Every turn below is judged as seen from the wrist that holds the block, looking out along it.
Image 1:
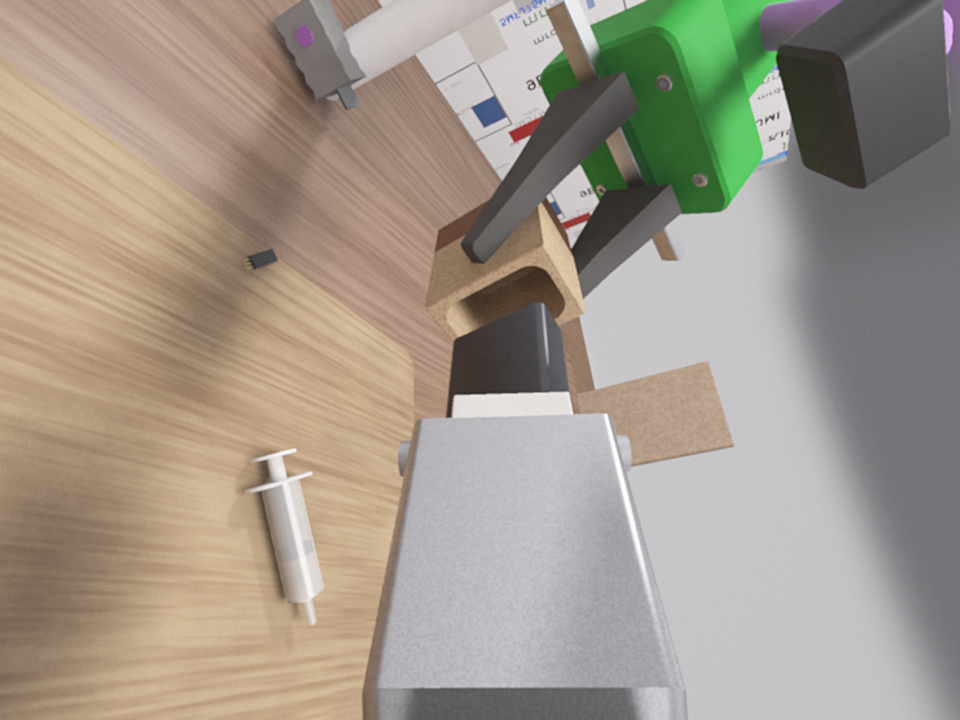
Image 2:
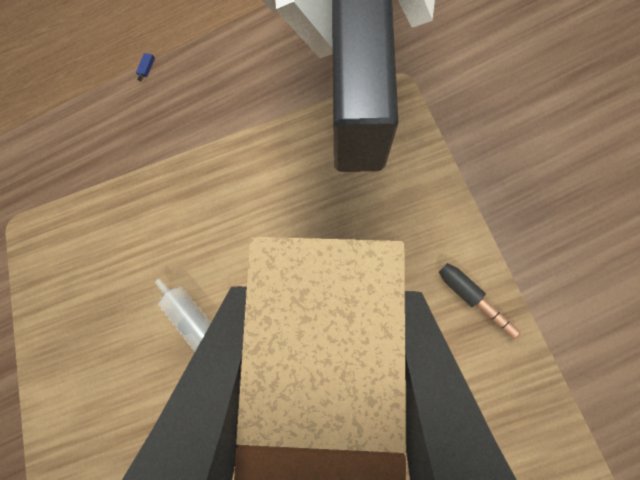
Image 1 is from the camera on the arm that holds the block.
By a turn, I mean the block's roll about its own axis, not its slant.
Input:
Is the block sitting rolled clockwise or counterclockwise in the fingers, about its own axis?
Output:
counterclockwise
